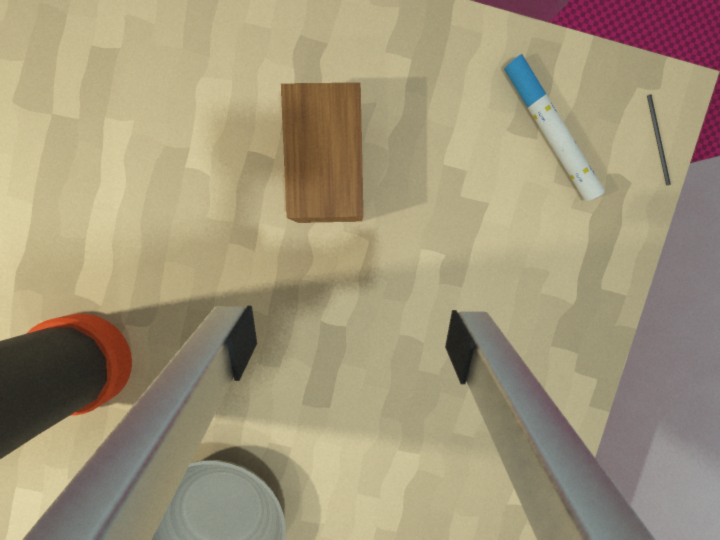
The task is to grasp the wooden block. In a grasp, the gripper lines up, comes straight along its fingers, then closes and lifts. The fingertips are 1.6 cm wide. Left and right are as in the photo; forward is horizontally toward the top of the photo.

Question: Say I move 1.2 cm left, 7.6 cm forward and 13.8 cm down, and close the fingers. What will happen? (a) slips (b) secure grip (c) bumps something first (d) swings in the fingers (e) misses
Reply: c
